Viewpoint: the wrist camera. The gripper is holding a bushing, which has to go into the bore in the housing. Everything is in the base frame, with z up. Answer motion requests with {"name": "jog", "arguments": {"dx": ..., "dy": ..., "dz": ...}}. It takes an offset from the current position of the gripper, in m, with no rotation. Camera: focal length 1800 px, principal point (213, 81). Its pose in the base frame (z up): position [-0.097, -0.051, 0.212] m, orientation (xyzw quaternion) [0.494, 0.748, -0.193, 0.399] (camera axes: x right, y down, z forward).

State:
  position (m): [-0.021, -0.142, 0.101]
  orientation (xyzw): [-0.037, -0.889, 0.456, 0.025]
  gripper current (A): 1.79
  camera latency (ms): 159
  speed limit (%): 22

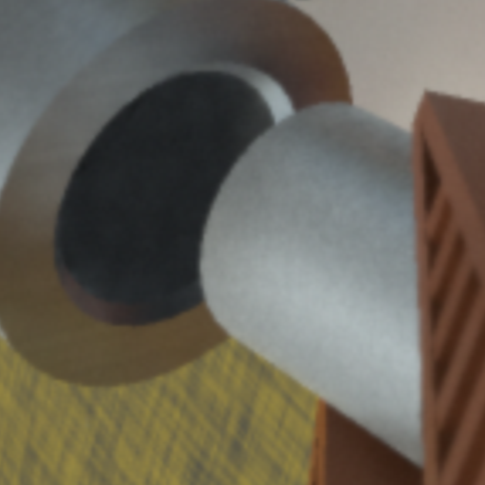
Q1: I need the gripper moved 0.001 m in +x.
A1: {"name": "jog", "arguments": {"dx": 0.001, "dy": 0.000, "dz": 0.000}}
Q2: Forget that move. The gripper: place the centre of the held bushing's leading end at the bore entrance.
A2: {"name": "jog", "arguments": {"dx": -0.001, "dy": -0.007, "dz": 0.009}}
